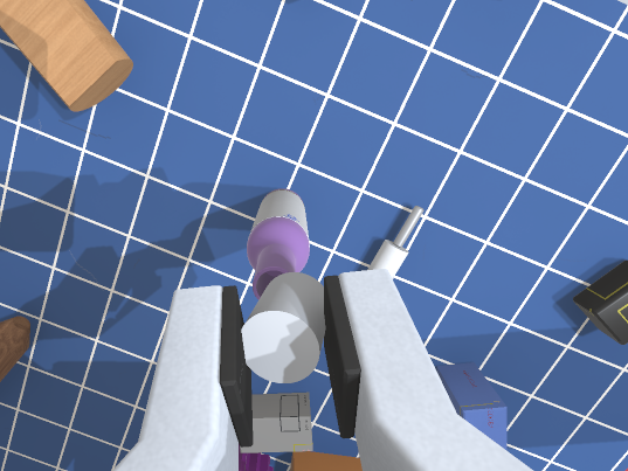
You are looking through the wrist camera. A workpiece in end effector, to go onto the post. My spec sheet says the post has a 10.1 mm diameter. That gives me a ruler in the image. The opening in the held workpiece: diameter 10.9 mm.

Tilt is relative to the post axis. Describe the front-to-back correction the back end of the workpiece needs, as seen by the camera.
Leaning toward the camera
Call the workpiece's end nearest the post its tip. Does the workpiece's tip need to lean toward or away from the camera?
It needs to lean away from the camera.
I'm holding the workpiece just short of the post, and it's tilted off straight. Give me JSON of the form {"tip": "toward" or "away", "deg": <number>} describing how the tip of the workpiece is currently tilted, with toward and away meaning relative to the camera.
{"tip": "toward", "deg": 2}
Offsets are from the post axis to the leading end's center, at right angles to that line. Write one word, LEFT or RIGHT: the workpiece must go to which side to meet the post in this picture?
LEFT
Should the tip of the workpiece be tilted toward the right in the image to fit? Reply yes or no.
no
